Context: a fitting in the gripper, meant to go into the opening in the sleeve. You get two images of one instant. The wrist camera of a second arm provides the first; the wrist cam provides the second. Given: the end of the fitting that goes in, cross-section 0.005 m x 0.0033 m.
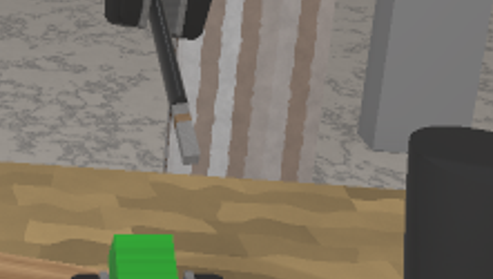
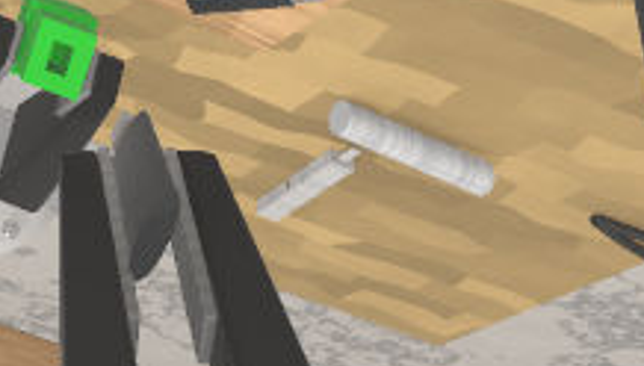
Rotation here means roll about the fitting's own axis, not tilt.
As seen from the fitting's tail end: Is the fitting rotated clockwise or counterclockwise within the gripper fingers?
Clockwise
